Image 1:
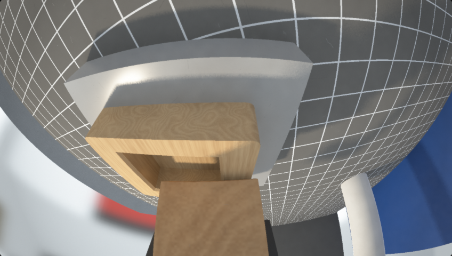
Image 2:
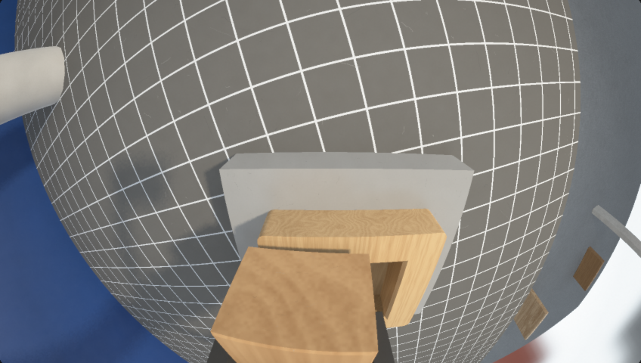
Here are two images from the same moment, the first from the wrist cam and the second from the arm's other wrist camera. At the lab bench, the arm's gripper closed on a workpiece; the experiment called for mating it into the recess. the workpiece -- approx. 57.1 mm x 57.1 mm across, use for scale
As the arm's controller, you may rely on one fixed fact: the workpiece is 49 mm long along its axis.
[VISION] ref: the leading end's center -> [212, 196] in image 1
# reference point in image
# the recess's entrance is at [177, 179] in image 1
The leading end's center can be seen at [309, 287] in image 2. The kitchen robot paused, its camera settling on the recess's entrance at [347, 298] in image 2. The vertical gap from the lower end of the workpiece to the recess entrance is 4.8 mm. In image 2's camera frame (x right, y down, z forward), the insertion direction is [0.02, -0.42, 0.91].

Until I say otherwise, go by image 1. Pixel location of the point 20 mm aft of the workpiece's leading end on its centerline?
[212, 223]

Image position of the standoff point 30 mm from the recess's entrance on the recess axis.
[170, 224]

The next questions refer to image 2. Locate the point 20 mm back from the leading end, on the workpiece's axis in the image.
[304, 318]

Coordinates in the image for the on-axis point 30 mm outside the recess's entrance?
[351, 341]

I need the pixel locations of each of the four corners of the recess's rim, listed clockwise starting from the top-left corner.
[296, 266], [404, 263], [385, 318], [302, 321]

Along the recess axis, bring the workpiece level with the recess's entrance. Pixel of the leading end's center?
[310, 280]

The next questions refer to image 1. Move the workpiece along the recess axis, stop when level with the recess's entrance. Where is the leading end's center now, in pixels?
[212, 190]

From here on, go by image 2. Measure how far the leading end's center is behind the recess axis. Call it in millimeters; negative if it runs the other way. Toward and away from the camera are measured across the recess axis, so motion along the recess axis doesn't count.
-17.9

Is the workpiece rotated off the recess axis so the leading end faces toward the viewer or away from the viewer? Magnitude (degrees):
Toward, 2°

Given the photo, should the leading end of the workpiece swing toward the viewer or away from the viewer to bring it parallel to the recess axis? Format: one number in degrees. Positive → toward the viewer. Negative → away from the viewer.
-2

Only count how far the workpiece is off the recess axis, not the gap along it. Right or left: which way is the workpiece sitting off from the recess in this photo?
left

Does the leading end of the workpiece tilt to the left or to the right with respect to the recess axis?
Right

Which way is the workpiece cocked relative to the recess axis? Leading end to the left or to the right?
Right

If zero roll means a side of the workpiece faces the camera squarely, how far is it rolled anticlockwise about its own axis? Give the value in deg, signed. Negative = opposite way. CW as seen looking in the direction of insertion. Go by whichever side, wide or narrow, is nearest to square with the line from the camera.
7

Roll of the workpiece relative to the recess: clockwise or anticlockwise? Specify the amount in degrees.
0°
